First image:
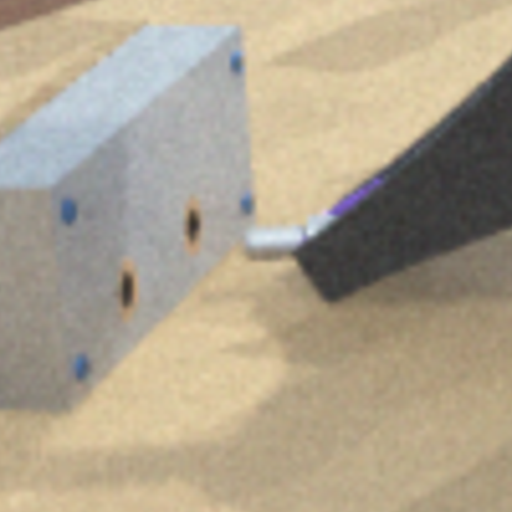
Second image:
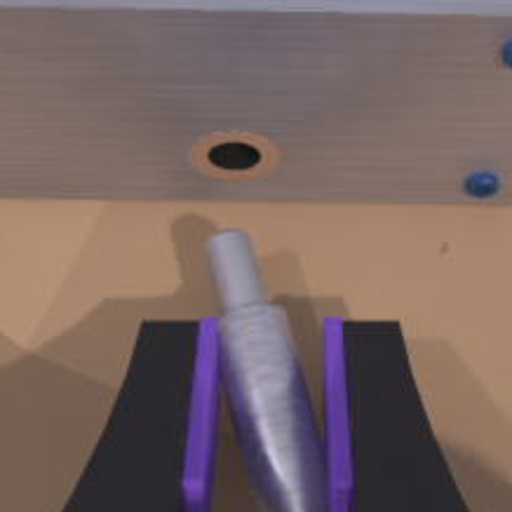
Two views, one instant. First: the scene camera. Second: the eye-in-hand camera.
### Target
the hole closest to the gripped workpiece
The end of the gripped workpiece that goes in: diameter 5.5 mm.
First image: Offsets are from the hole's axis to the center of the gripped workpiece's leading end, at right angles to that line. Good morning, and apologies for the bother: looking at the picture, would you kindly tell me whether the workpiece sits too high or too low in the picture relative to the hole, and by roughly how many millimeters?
Too low, by 3.1 mm
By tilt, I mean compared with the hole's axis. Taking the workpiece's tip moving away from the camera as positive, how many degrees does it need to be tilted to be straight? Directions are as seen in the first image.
13.6°
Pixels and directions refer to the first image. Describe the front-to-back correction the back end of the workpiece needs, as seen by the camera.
Leaning toward the camera
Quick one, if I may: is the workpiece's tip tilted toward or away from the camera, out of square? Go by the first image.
Toward
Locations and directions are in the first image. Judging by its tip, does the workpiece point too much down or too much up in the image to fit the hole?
down
